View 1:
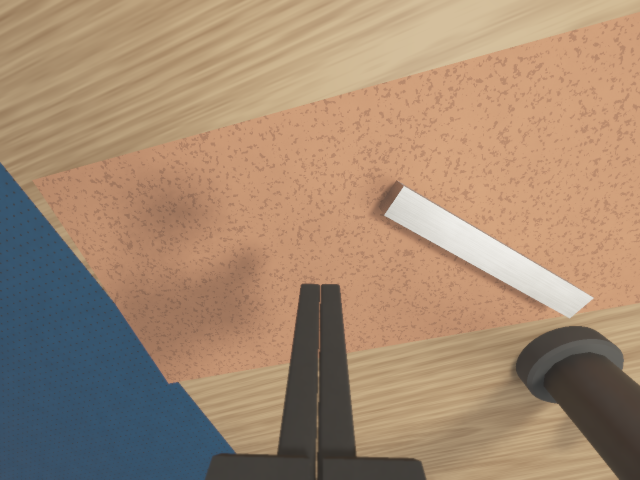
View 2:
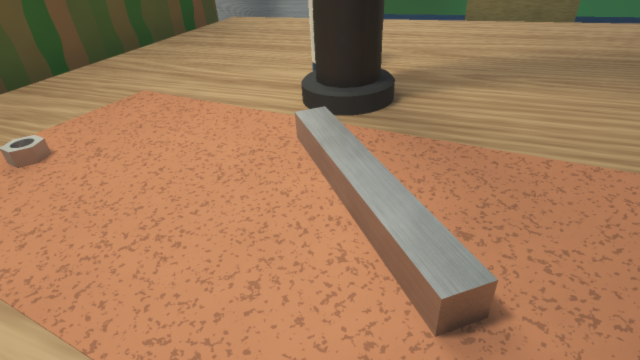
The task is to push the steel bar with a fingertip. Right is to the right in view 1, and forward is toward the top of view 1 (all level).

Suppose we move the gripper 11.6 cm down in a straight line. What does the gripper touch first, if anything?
Nothing
